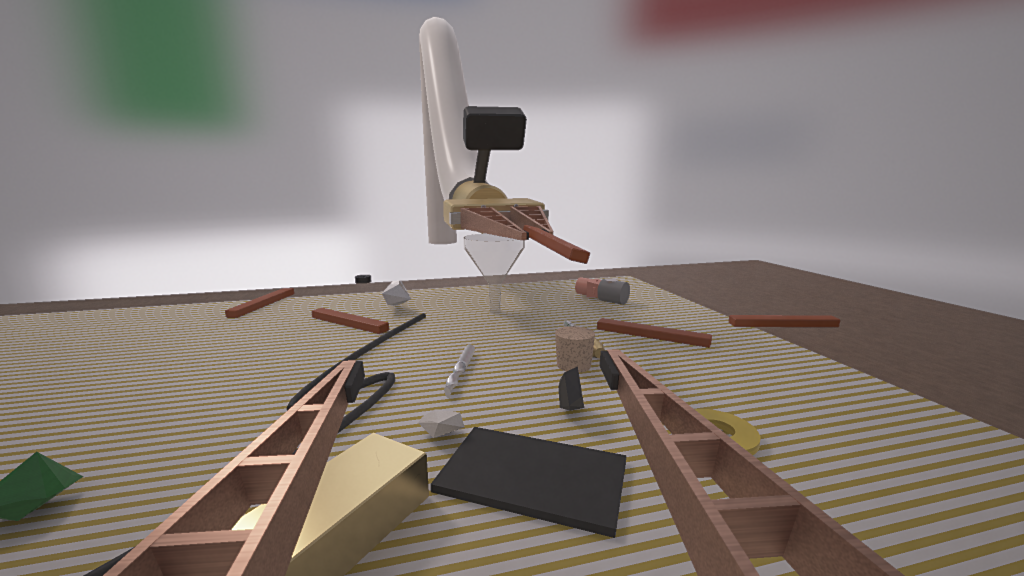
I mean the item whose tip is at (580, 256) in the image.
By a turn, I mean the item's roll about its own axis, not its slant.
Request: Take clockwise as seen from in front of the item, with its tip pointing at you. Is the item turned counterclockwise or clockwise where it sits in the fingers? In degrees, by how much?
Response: 15° clockwise
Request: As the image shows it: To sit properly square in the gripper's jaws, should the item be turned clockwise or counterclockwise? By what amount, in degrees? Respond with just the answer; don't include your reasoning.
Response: 15° counterclockwise
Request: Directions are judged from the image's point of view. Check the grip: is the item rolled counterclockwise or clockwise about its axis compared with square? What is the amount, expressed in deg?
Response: 15° clockwise
